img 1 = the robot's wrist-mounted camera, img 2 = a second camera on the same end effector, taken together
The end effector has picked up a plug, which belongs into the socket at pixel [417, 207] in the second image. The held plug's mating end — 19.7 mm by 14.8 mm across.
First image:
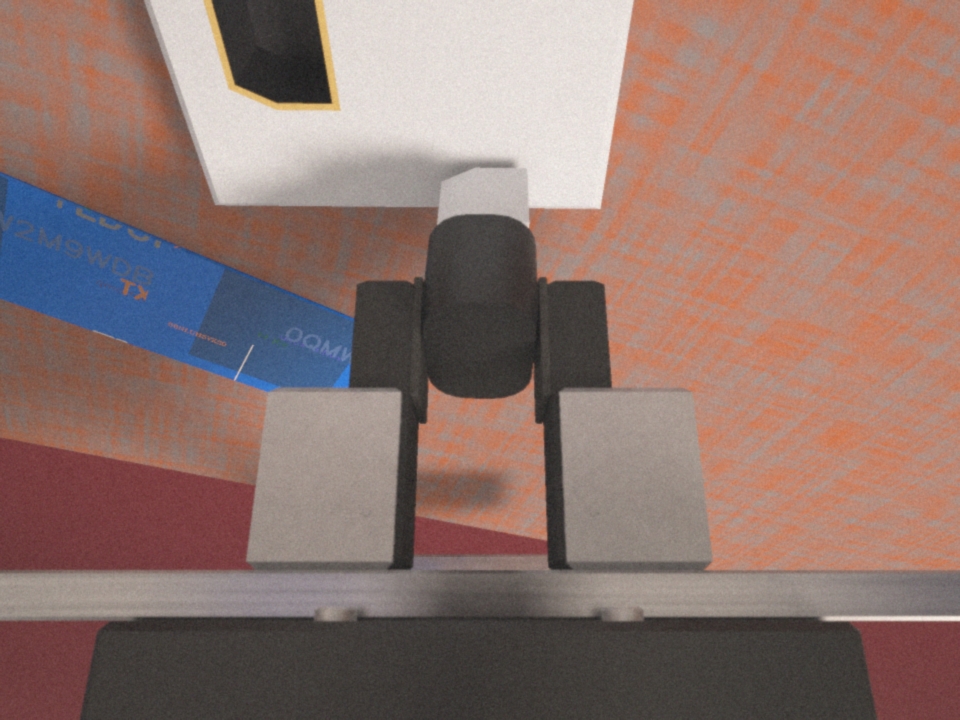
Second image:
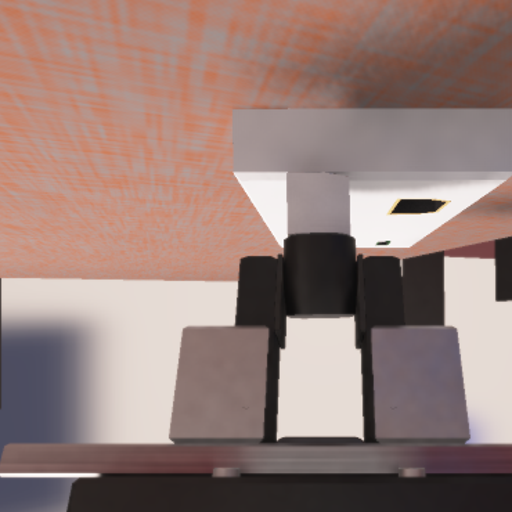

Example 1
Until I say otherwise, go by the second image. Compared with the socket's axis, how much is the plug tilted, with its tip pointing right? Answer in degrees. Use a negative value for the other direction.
-1
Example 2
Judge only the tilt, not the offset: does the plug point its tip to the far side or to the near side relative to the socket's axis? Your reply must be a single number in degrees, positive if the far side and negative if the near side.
+3
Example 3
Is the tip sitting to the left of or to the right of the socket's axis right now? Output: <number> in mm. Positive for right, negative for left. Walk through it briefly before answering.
Tip at [318, 186], socket at [417, 207]
Gap along the axis ≈ 1.6 mm
Pushed straight in, it lands at [318, 180]
Its miss has a component of 97.5 px left
Scale that way ≈ 3.46 px/mm
Offset = 97.5 / 3.46 = 28.2 mm
Answer: -28.2
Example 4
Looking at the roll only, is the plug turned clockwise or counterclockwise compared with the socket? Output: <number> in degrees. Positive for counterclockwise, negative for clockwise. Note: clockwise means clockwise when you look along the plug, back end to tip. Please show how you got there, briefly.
Across its tip, its midline runs from [289, 186] to [347, 185]
Matched to the socket, that would run from [289, 186] to [347, 185]
So it's rolled about 0°
Answer: 0
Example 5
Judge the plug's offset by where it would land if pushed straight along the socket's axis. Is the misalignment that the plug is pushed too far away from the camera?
No
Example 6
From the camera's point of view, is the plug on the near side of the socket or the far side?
The near side.
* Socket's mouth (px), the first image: [271, 40]
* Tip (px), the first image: [484, 213]
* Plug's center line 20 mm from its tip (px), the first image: [481, 291]
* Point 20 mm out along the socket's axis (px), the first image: [237, 103]
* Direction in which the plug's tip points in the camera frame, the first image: [0.02, -0.78, 0.63]
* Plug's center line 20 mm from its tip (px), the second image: [320, 263]
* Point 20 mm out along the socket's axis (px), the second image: [418, 268]
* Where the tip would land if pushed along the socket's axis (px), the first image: [484, 207]
